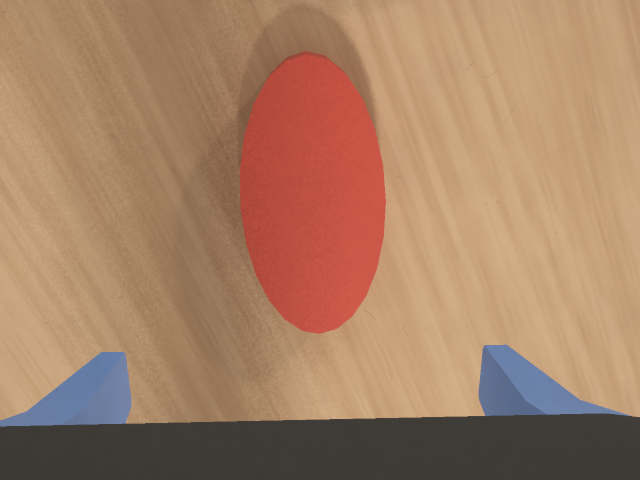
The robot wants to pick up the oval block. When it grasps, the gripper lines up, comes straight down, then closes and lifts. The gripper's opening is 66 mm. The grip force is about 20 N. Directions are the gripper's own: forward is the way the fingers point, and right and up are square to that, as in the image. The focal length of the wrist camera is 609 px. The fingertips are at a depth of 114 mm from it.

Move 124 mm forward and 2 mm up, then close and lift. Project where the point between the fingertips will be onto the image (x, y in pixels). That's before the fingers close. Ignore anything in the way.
[303, 189]

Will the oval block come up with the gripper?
Yes.

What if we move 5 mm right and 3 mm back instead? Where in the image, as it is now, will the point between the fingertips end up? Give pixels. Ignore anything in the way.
[334, 384]
